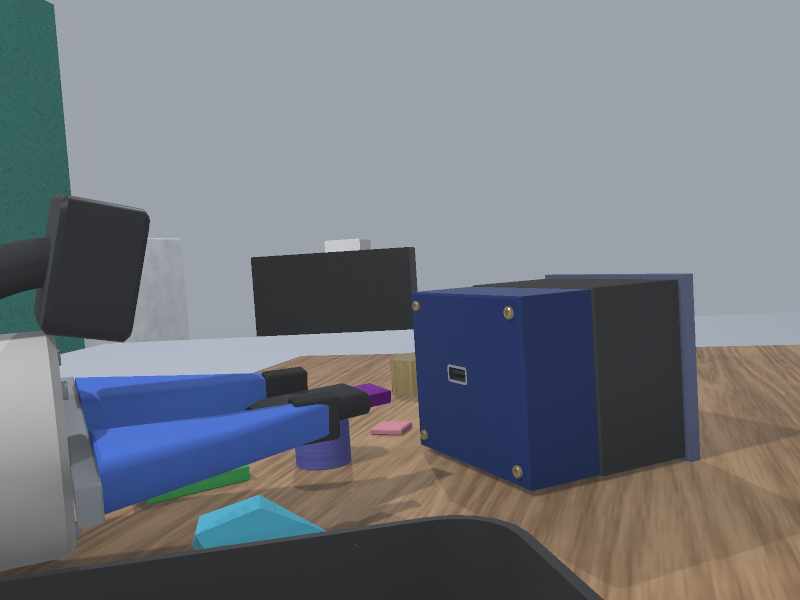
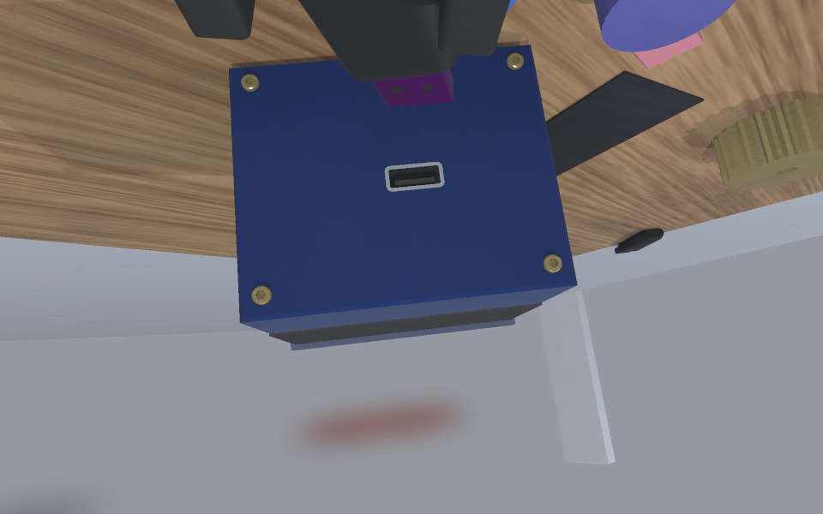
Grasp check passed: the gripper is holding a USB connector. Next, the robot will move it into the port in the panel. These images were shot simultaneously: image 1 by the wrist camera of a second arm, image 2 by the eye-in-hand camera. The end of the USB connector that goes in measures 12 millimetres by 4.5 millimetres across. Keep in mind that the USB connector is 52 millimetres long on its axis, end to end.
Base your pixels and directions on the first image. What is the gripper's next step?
Tilt the USB connector's tail end 2.8° up in the image and 16.9° farther from the camera, pivoting on its tip. Turn it 9.3° counterclockwise, as seen from its tail end. Move the USB connector 2.4 mm up in the image. Then guide it straight in.
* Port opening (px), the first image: (457, 374)
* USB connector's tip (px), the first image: (380, 392)
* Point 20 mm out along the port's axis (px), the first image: (410, 381)
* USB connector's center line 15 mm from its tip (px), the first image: (348, 399)
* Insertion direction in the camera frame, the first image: [0.90, -0.09, 0.44]
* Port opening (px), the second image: (414, 176)
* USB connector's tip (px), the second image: (420, 93)
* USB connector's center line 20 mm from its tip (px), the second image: (387, 23)
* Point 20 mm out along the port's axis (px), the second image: (419, 137)
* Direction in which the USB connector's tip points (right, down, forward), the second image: [0.25, 0.17, 0.95]
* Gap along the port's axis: 32.3 mm
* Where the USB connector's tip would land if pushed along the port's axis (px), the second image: (412, 167)
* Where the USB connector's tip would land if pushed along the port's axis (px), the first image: (457, 380)
